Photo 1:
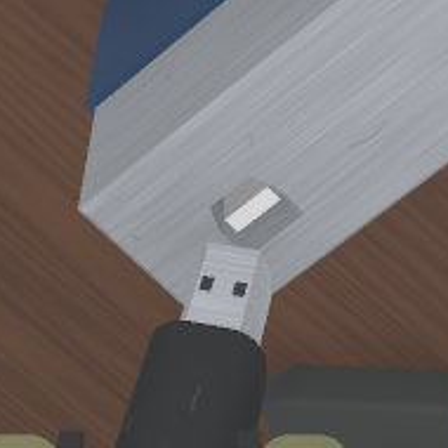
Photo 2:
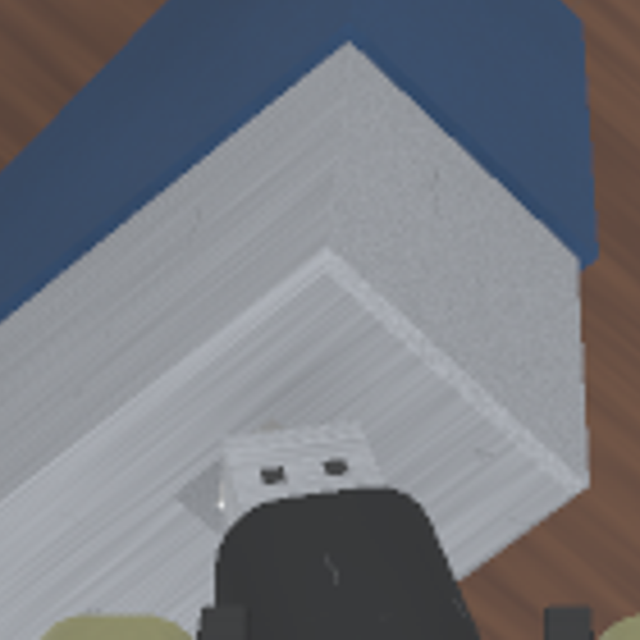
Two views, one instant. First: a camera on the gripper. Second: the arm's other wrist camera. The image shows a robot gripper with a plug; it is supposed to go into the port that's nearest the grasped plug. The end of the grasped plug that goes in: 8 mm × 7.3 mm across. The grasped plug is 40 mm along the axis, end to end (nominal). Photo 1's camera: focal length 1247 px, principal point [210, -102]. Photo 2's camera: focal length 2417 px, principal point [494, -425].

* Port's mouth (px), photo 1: [252, 213]
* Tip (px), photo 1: [235, 267]
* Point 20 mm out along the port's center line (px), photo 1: [259, 333]
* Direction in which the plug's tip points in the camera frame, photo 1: [0.23, -0.53, 0.81]
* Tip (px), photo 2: [291, 486]
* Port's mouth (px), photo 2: [266, 495]
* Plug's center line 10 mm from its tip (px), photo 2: [319, 572]
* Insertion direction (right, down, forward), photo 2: [0.00, -0.33, 0.94]
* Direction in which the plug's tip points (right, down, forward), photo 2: [-0.23, -0.10, 0.97]
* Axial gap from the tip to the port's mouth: 0.41 cm
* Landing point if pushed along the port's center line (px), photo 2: [297, 439]
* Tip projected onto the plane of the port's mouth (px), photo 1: [234, 245]

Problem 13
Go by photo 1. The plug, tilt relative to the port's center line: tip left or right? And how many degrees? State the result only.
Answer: 14° right

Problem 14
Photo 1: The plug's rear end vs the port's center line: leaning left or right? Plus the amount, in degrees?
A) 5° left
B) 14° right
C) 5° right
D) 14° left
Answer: D

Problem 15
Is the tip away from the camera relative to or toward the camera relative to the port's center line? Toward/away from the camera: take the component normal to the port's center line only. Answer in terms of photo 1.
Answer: Away

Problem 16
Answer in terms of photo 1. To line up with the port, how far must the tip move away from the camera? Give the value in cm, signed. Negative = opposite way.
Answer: -0.40

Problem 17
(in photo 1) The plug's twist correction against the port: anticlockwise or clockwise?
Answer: The twist correction is anticlockwise.

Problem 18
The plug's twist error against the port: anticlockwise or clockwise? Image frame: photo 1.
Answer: The twist error is clockwise.

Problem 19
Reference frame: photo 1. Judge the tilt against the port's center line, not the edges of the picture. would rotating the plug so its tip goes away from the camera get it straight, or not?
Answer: yes

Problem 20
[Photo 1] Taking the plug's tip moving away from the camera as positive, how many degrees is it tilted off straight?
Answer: -13°

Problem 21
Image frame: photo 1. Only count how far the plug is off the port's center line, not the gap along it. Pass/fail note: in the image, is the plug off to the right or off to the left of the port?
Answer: Off to the left

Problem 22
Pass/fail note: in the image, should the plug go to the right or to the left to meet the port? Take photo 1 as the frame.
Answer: To the right
